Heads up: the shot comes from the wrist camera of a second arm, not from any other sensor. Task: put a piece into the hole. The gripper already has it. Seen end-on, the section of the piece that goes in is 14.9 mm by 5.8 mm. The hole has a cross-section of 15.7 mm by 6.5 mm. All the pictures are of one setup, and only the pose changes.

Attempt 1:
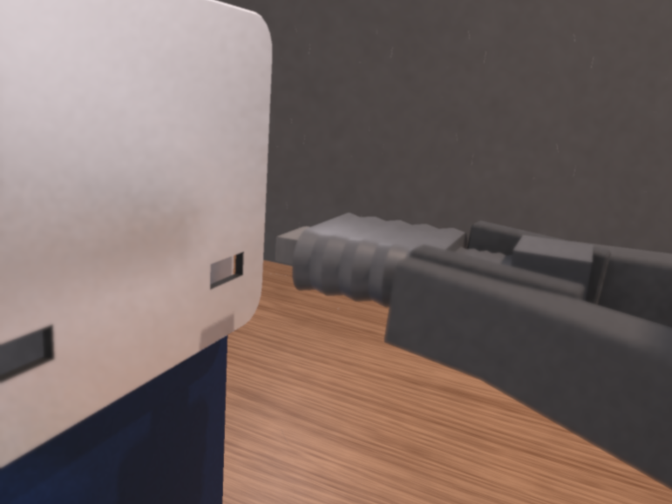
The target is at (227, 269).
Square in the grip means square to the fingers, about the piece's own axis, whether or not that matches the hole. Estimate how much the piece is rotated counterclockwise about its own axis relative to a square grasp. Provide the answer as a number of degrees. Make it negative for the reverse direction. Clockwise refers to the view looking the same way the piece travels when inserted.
0
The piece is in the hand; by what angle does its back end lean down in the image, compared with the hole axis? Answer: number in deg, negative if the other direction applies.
0
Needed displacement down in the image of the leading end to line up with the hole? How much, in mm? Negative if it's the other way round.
9

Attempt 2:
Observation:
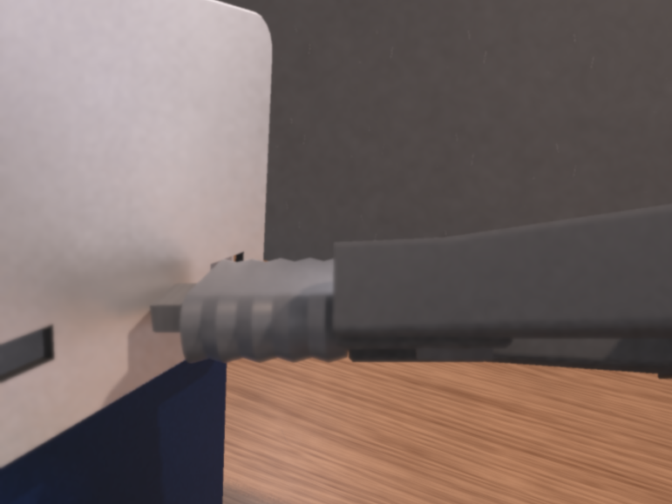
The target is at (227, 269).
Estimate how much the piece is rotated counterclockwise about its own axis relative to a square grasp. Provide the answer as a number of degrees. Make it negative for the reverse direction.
29
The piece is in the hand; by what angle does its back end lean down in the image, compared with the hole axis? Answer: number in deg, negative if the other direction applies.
-12
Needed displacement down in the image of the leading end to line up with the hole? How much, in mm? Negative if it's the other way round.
-11

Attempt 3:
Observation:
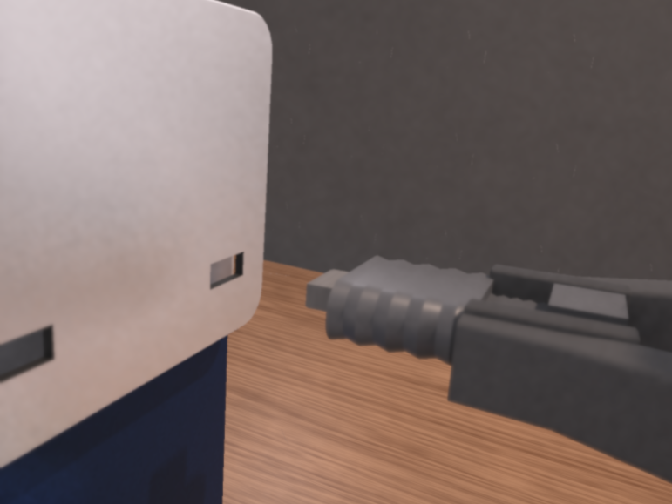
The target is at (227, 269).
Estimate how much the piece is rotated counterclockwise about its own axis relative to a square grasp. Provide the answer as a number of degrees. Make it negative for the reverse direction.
0
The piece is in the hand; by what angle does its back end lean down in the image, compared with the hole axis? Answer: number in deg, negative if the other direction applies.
0
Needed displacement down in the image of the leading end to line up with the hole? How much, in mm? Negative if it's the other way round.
0

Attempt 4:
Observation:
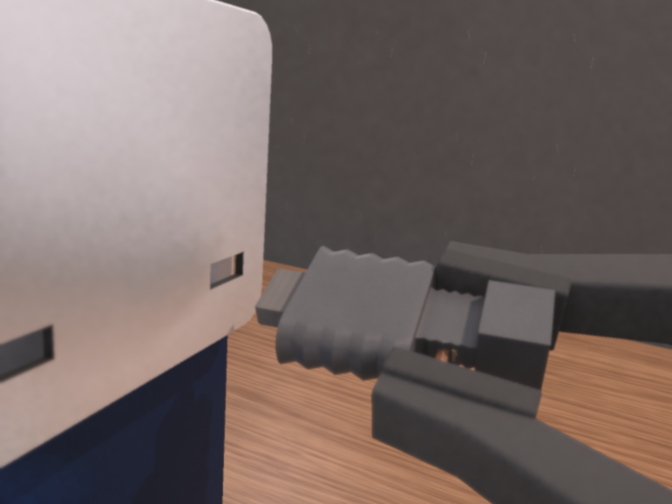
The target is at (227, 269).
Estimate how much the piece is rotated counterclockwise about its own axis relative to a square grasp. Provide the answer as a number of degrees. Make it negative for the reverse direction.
0
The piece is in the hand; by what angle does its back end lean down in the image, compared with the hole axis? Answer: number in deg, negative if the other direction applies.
-1
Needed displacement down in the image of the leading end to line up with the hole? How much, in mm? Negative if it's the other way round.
-4

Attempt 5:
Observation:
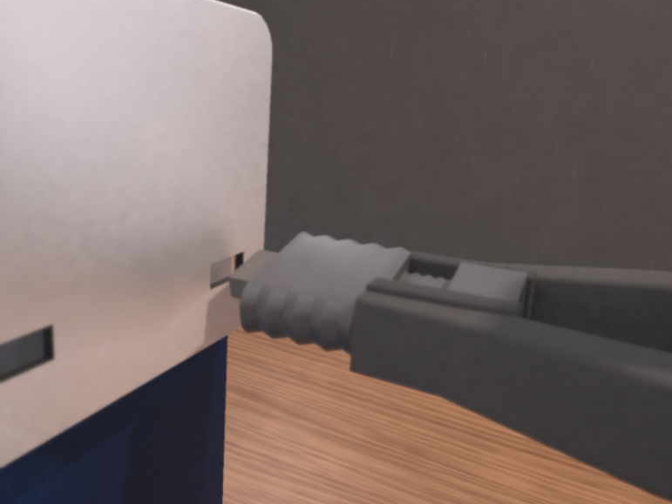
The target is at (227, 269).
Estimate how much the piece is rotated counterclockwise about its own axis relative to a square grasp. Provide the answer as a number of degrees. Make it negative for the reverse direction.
16
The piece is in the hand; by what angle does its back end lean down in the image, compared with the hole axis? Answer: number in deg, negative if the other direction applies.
0
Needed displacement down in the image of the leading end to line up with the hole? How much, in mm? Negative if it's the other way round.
0

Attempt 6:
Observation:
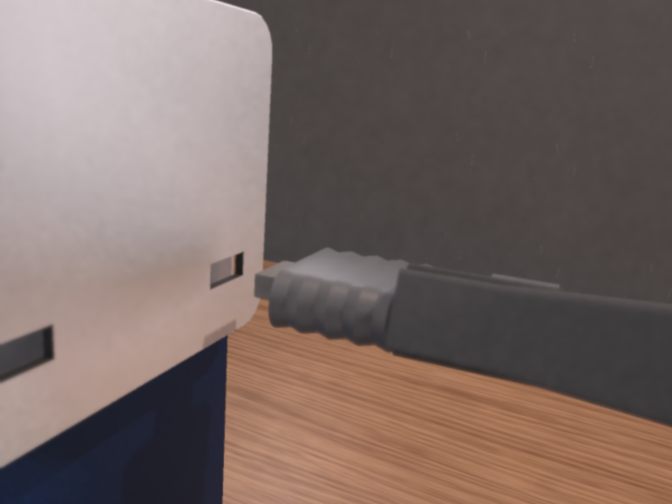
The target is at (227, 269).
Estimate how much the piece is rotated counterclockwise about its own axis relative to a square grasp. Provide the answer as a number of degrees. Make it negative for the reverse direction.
18
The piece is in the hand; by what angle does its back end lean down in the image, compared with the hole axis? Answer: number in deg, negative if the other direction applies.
0
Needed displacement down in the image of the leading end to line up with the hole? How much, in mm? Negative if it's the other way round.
0
